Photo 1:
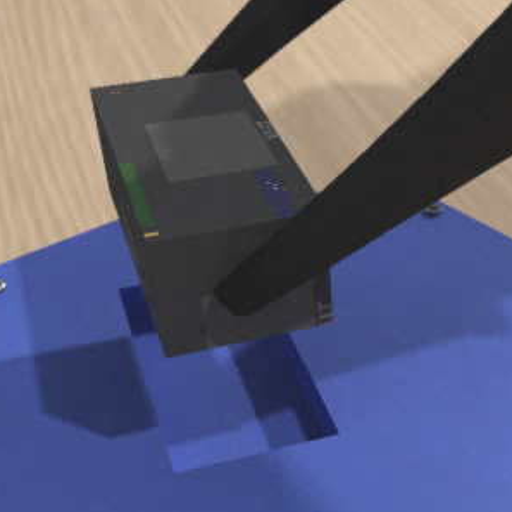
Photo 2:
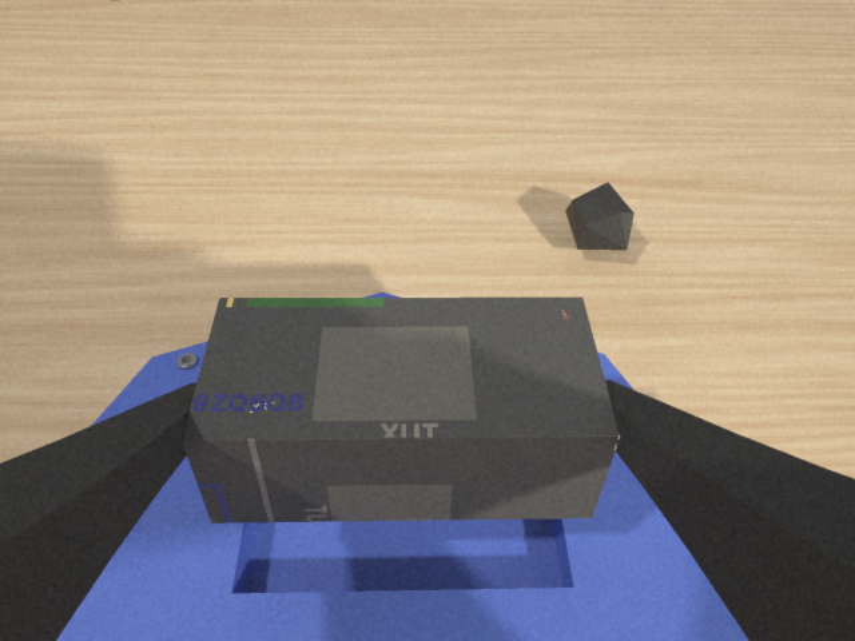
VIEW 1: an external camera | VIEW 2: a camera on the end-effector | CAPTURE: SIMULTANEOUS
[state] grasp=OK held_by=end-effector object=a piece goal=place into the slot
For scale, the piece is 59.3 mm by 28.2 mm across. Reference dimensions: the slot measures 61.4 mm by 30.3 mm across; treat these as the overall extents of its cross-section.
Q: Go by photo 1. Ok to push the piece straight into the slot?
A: Yes. It's lined up and straight, so push it straight in.
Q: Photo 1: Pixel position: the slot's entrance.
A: [219, 355]
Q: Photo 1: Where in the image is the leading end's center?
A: [211, 251]
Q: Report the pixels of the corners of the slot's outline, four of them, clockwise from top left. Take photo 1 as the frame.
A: [118, 288], [254, 264], [339, 434], [174, 473]
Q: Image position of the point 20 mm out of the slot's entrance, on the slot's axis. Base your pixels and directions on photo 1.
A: [209, 269]
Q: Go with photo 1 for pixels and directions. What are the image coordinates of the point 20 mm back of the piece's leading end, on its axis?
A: [198, 151]
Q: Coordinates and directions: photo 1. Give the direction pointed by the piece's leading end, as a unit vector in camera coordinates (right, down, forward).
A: [-0.01, 0.77, 0.63]
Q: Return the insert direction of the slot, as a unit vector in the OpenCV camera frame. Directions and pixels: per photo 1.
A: [-0.02, 0.77, 0.63]
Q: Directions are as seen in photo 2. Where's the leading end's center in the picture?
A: [403, 446]
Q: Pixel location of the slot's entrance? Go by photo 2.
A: [403, 514]
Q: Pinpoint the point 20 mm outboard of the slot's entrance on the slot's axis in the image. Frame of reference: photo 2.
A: [403, 455]
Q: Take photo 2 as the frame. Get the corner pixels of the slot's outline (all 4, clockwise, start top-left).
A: [255, 451], [549, 448], [573, 587], [231, 593]
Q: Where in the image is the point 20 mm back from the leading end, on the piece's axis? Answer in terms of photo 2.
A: [402, 368]
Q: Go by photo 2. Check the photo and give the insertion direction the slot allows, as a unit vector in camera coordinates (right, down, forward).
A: [-0.02, 0.71, 0.71]
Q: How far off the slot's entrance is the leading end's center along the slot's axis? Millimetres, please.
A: 23.8 mm
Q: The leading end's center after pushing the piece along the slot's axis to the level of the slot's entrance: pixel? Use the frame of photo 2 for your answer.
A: [403, 518]
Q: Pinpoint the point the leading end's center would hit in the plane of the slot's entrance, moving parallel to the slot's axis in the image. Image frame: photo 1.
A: [223, 354]
